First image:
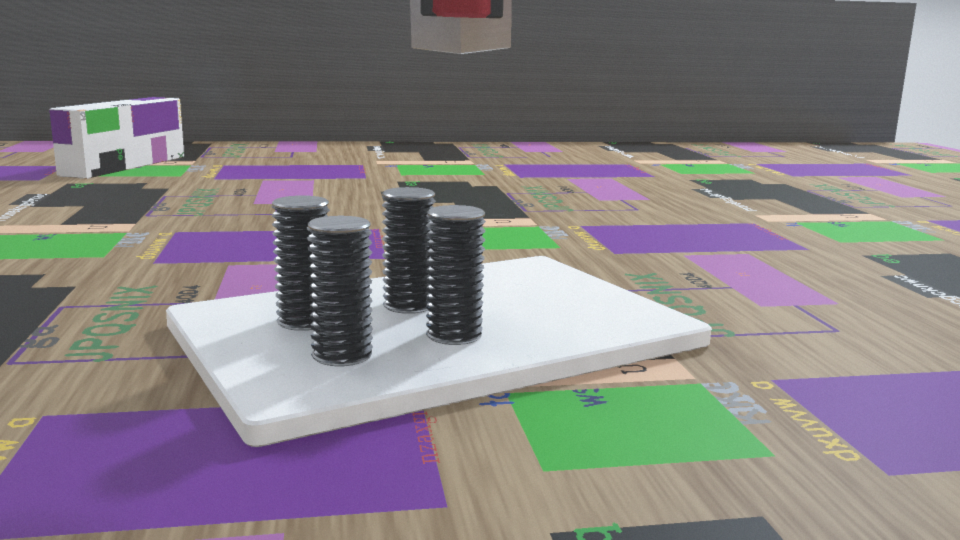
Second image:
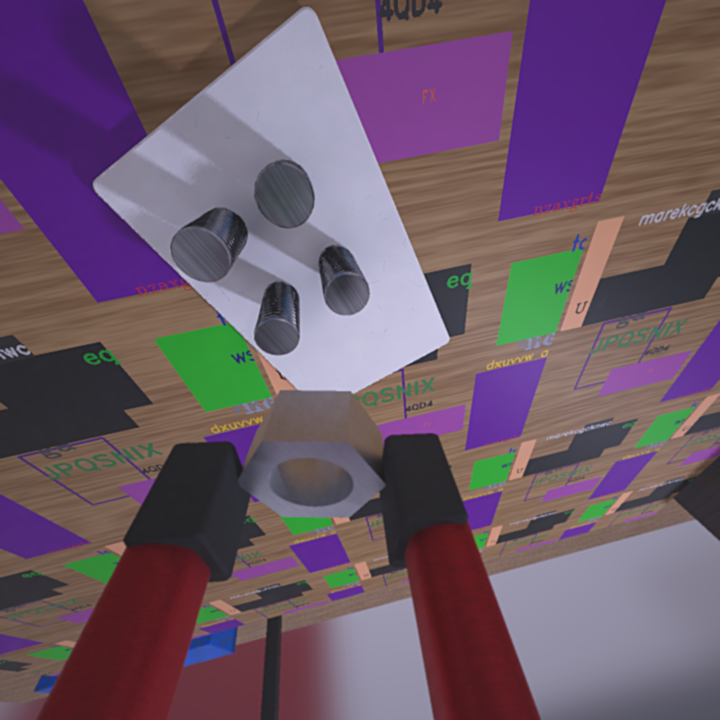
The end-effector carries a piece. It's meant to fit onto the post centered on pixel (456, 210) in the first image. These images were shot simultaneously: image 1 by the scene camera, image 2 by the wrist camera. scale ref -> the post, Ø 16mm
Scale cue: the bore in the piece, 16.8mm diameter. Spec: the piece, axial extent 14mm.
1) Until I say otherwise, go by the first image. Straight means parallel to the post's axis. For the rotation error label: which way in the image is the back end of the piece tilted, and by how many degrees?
Left, 2°
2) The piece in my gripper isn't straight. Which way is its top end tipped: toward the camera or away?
Toward the camera.
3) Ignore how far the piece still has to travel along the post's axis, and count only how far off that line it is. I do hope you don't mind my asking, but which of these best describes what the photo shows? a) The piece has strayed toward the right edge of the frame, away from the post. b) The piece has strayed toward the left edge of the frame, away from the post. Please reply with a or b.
a
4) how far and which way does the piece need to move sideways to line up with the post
1 mm left
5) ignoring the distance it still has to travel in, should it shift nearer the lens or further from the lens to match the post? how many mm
nearer the lens, 12 mm
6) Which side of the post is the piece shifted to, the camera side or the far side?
The far side, 12 mm.
